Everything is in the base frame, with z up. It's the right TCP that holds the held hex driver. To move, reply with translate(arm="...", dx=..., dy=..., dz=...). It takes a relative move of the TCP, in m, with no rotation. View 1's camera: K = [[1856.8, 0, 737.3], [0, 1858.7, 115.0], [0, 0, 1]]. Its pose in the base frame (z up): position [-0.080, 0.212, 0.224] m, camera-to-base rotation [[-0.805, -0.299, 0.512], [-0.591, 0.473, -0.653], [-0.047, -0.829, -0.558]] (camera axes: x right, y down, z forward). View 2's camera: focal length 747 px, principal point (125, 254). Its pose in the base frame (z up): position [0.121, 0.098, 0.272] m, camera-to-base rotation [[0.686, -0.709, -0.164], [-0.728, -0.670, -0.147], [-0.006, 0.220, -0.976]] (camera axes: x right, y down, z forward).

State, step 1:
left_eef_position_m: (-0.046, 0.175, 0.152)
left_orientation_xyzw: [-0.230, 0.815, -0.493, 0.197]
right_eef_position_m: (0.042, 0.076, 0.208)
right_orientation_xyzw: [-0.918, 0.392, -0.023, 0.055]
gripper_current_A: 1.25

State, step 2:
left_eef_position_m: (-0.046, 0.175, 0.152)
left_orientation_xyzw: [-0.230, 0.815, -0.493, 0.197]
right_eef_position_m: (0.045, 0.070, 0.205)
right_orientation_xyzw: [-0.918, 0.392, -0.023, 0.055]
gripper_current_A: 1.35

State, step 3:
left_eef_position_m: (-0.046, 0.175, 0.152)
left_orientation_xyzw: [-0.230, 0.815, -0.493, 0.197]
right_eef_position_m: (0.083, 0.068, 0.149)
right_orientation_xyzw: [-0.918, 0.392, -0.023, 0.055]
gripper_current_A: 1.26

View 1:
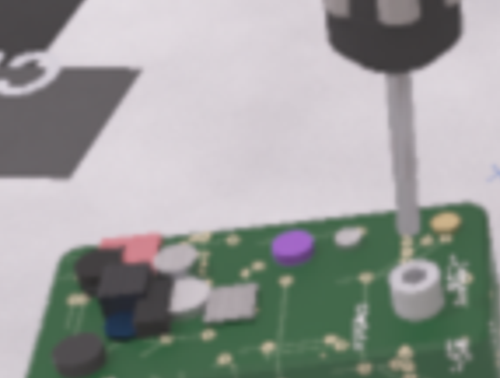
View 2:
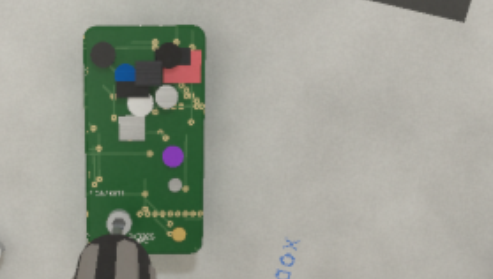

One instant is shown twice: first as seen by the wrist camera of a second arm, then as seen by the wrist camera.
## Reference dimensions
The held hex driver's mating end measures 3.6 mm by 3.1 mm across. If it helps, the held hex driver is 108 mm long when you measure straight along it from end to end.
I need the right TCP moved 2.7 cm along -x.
translate(arm="right", dx=-0.027, dy=0.000, dz=0.000)
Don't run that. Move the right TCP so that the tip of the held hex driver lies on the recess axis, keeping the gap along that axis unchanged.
translate(arm="right", dx=0.001, dy=0.000, dz=0.000)
